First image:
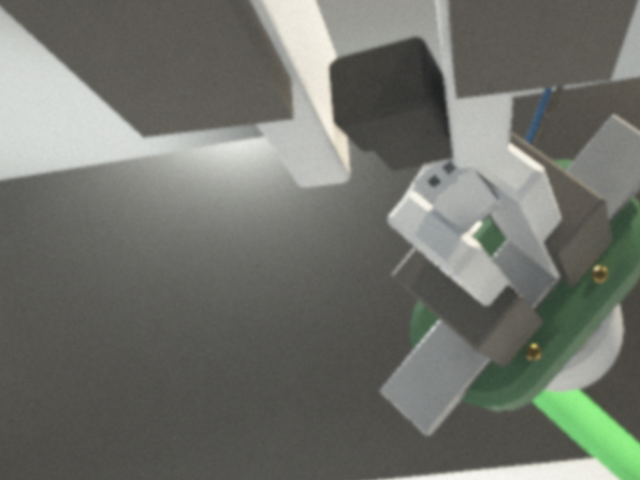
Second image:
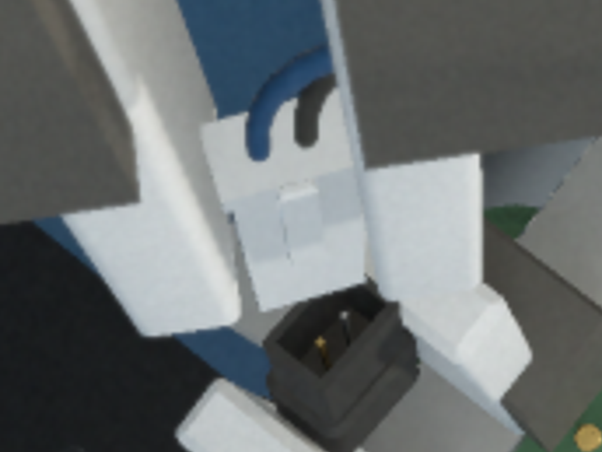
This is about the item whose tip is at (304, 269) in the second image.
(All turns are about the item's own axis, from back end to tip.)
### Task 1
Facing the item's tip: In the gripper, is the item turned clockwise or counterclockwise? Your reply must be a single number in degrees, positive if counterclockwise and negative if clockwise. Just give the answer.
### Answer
-9.6
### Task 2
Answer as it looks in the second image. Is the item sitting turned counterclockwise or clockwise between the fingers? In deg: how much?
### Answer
counterclockwise, 9.6 degrees
